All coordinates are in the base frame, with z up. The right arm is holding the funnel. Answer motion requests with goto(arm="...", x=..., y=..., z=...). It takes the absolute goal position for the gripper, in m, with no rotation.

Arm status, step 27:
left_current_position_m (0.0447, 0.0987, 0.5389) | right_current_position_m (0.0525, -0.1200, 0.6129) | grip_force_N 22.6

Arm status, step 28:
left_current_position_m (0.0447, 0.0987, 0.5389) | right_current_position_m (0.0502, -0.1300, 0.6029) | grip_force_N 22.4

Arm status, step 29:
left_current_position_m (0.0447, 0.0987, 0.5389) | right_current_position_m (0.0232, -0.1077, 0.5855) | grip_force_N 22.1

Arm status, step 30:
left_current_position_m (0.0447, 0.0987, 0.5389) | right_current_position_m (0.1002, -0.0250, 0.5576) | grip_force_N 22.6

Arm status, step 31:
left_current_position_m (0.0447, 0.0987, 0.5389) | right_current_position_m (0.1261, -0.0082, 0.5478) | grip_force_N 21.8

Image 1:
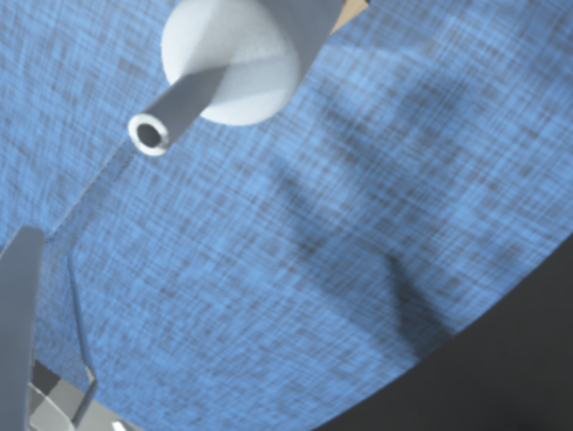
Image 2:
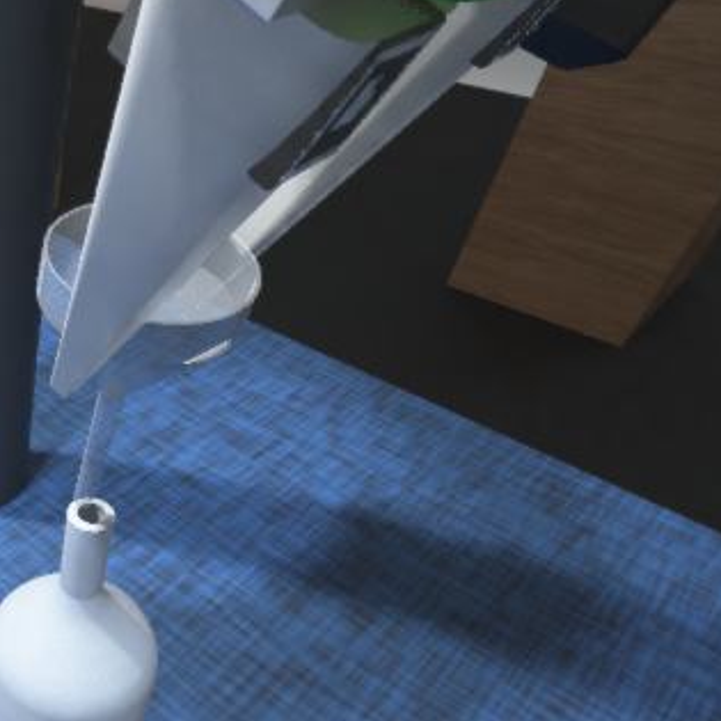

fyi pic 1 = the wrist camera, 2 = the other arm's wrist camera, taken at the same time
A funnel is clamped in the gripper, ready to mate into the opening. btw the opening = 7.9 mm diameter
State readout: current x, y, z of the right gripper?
(0.1261, -0.0082, 0.5478)

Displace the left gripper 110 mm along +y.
goto(arm="left", x=0.0447, y=0.2087, z=0.5389)
